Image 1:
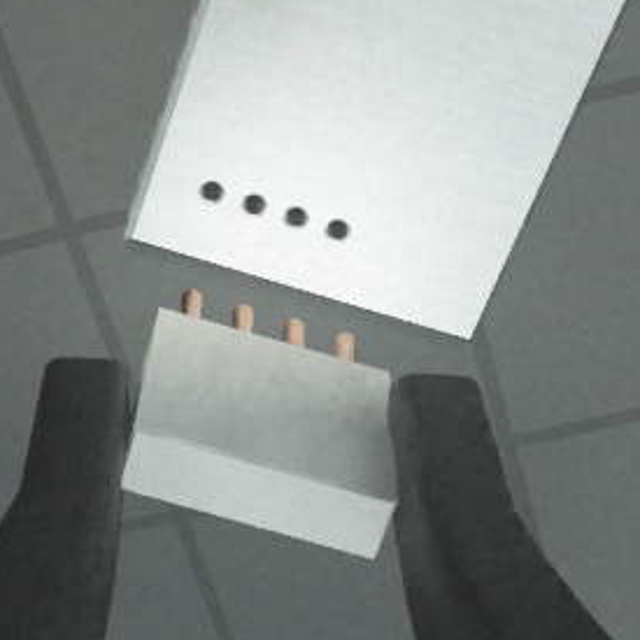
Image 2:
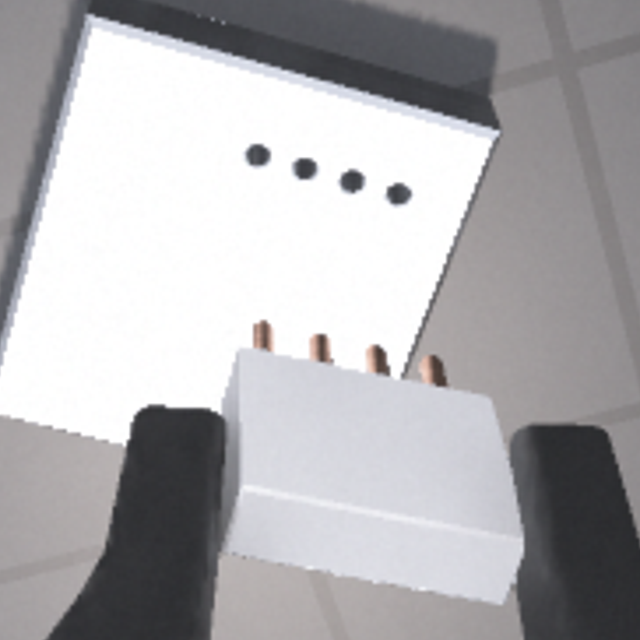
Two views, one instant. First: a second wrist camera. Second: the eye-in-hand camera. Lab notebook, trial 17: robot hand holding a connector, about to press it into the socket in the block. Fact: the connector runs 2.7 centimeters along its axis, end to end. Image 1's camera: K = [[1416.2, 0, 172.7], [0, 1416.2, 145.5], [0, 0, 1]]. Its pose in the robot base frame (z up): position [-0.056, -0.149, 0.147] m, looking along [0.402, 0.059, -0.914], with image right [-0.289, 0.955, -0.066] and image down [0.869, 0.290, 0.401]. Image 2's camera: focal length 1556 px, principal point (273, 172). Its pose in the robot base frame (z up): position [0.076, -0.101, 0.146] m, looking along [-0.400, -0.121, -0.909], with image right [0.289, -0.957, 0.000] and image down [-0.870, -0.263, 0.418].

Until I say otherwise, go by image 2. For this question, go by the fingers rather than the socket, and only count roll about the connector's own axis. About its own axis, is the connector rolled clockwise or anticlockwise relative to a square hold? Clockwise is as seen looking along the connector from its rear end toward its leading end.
Clockwise
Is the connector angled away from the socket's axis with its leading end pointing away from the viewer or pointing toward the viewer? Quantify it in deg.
1° toward
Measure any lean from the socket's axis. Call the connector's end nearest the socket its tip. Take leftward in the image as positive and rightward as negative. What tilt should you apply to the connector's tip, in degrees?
-2°
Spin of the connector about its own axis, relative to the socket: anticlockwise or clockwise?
Anticlockwise
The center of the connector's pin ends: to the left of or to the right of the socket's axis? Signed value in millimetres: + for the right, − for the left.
0.4
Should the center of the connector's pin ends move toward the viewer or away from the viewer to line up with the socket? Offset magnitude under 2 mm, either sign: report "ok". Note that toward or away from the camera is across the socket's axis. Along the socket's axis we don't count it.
Toward
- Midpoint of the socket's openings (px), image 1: (274, 211)
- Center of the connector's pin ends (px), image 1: (268, 320)
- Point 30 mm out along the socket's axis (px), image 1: (274, 350)
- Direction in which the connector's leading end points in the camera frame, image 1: [0.10, -0.39, 0.91]
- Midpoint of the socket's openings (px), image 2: (328, 176)
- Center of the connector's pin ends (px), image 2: (347, 347)
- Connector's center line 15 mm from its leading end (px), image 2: (362, 449)
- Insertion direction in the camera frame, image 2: [0.00, -0.42, 0.91]
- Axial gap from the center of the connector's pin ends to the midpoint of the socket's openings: 29.2 mm
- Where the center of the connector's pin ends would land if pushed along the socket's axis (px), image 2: (335, 201)
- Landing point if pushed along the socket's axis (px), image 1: (269, 189)
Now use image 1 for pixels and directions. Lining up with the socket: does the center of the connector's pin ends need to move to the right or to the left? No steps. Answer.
Right
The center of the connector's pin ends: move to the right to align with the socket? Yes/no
Yes
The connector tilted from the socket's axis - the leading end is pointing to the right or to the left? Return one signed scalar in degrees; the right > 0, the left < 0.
2
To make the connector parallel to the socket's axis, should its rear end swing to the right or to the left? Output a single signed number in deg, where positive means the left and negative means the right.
-2
